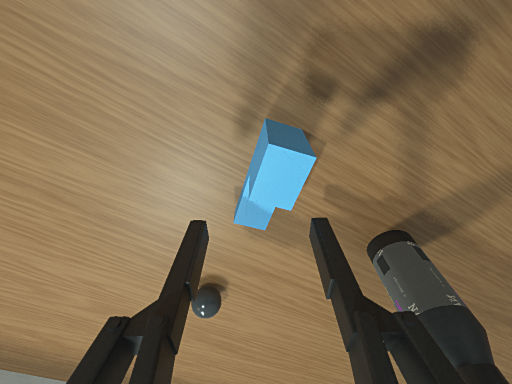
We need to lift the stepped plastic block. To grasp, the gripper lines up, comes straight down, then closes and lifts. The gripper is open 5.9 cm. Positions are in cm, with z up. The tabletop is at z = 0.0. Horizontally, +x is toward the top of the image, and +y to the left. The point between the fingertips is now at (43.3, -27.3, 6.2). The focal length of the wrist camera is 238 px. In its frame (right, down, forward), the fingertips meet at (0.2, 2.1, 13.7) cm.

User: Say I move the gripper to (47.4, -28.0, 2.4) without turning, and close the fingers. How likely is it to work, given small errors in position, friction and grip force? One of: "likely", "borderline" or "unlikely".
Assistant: likely
